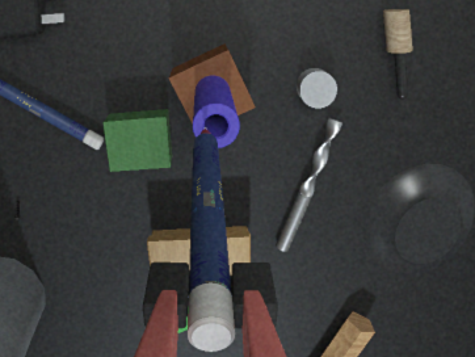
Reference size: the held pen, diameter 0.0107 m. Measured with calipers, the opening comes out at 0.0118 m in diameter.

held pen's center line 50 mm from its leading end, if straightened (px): (205, 164)

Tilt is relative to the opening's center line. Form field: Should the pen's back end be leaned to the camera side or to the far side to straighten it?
The back end should be leaned 2° to the camera side.

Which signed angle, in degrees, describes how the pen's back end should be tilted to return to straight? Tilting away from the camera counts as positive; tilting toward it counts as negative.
-2°
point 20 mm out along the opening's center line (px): (217, 138)
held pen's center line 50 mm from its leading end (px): (206, 169)
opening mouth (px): (216, 126)
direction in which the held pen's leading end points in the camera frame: [0.00, -0.52, 0.85]

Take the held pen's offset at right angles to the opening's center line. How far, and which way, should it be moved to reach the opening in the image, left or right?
5.4 mm right

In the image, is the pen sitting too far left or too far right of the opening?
Left
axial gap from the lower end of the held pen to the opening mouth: 1.5 mm
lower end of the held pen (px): (205, 128)
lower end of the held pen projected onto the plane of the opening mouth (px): (205, 127)
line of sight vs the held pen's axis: 19 deg
